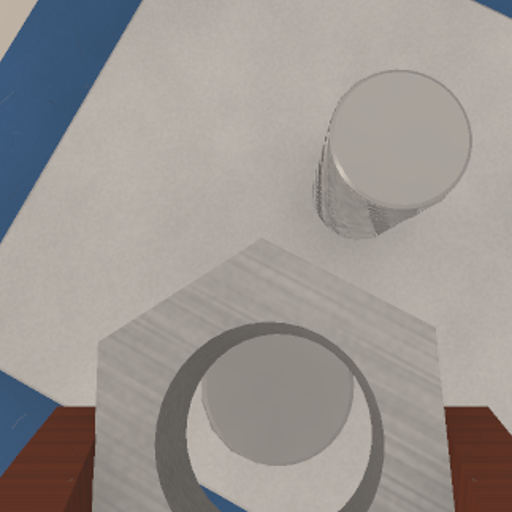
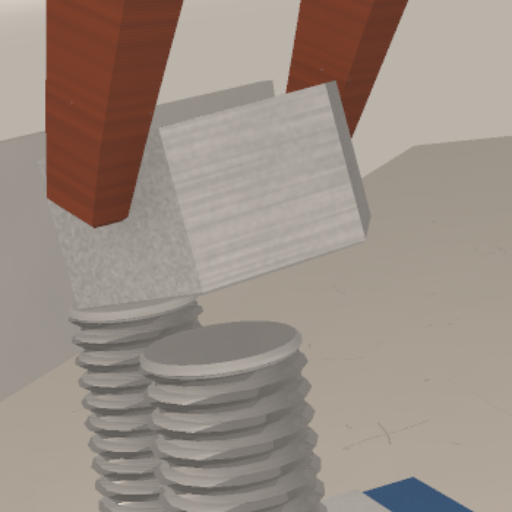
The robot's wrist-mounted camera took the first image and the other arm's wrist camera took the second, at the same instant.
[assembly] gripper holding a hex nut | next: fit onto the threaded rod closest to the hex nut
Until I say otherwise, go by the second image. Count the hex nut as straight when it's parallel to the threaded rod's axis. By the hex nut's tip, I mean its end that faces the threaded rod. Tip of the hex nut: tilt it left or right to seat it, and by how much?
Left by 6.9°
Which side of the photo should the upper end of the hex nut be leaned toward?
The right.
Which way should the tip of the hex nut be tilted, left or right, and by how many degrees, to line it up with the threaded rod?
Left, 6.9 degrees
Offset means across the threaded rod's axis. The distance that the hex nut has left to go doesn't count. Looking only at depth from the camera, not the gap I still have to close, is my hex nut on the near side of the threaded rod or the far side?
It's on the near side.
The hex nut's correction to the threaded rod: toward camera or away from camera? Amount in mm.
Away from camera, 2.4 mm.
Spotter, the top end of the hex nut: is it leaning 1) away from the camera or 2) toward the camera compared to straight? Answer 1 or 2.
1
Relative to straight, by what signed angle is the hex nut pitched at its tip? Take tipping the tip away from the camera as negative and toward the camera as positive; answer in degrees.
+3.0°
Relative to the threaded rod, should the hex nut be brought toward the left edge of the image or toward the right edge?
It should be brought toward the left edge.
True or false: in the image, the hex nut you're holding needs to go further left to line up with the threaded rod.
True
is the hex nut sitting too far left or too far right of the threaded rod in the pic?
too far right
